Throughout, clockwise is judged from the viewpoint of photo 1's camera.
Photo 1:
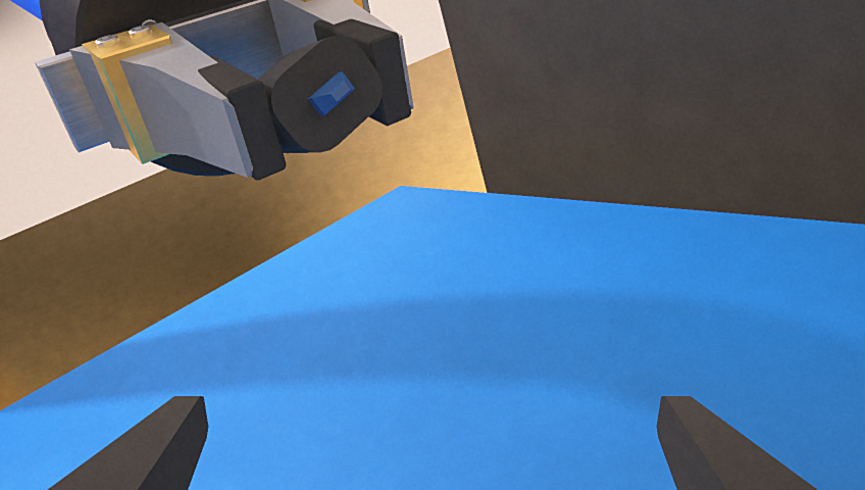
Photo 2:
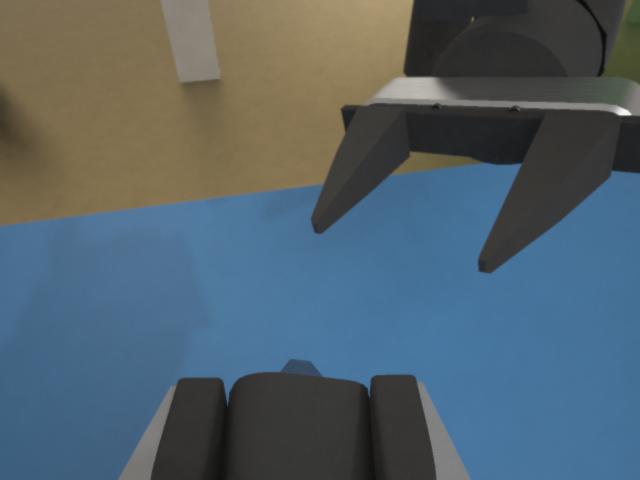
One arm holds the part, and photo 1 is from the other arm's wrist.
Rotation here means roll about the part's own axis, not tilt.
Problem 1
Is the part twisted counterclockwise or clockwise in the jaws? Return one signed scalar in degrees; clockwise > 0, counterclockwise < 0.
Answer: -19
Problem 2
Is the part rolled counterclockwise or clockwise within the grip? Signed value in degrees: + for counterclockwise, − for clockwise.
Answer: 19
